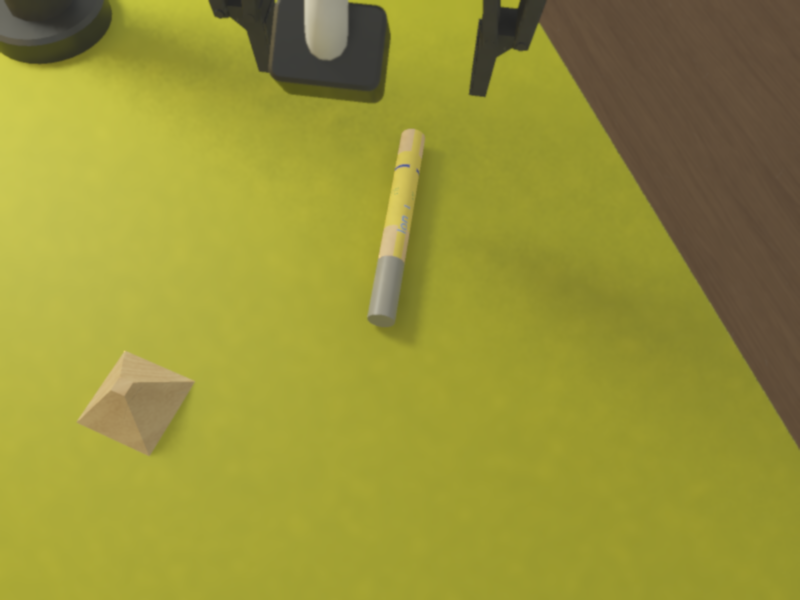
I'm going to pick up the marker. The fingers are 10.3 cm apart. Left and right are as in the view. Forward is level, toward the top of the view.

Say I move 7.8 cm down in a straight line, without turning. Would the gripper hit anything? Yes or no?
No
